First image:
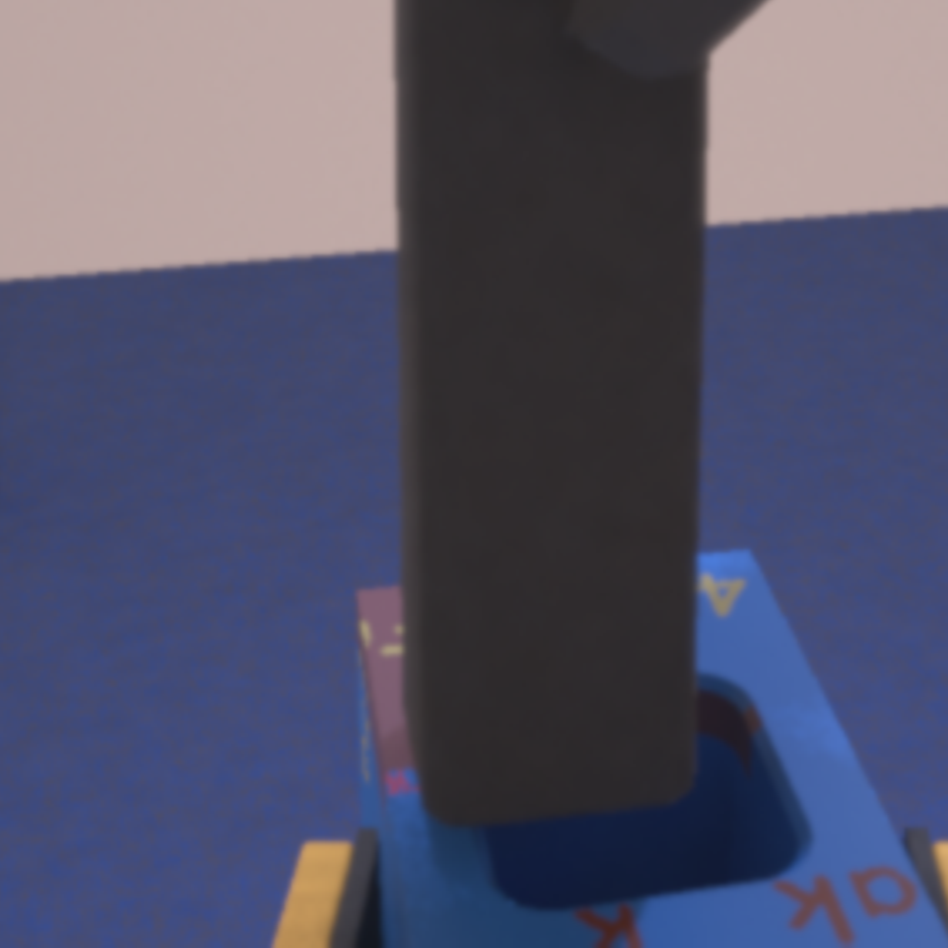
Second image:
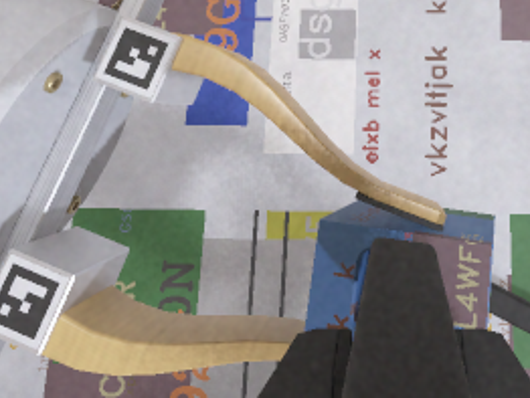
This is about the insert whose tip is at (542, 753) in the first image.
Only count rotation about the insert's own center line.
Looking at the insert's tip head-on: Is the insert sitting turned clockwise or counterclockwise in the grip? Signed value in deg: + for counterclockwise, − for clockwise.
7
